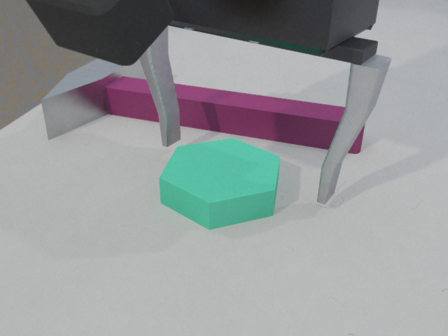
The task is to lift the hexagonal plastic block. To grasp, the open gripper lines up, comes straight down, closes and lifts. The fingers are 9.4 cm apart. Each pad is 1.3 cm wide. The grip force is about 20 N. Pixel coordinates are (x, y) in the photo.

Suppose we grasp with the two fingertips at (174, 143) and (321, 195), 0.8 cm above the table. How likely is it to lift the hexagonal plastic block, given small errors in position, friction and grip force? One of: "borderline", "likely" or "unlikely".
borderline
